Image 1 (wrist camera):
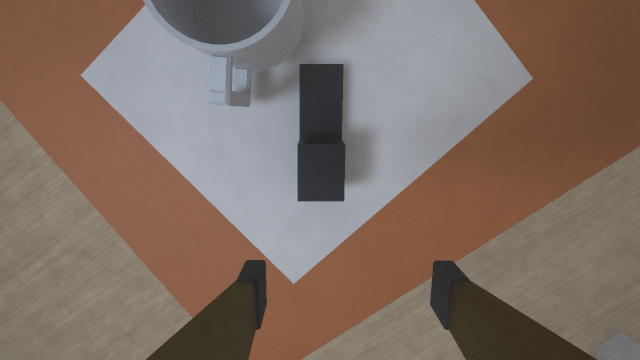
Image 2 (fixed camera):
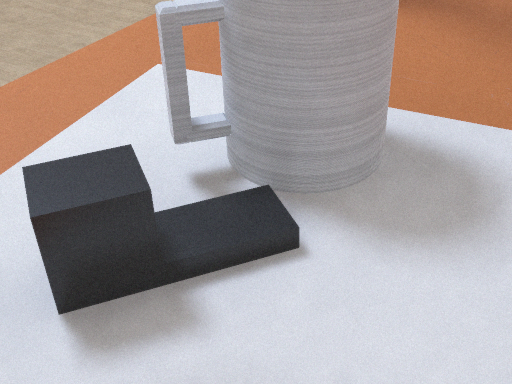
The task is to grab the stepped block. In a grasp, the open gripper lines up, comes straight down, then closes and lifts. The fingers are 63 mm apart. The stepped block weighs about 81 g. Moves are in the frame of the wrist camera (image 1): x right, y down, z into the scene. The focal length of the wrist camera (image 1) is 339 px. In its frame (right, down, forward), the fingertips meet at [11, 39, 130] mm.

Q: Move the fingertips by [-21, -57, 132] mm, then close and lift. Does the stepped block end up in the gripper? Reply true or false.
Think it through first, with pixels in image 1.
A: Open fingertips: [266, 156] and [348, 156]
Their height above the table: 26 mm
Way in: clear.
The fingers overlap it by 21 mm from their tips.
Width at the pads: 33 mm
Once gripped, the pads press on it head-on.
Weight: about 81 g
Center of mass: [320, 151], 3 mm horizontally from the middle of where it's gripped
The pads can hold that.
Answer: true
